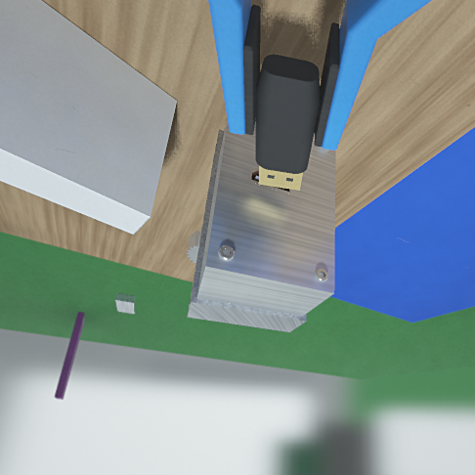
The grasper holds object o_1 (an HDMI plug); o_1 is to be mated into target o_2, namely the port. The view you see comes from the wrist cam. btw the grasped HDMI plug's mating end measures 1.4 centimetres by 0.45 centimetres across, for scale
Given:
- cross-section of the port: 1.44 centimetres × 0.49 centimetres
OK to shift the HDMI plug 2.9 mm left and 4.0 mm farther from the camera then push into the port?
Not yet. Swing the HDMI plug's back end 15.1° right, pivoting on its leading end. Then make that move, and guide it straight in.
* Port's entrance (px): [271, 180]
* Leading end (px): [279, 182]
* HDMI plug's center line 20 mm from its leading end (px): [285, 129]
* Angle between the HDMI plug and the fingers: 0.0°
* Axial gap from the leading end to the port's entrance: 5.3 mm
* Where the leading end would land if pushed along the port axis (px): [275, 192]
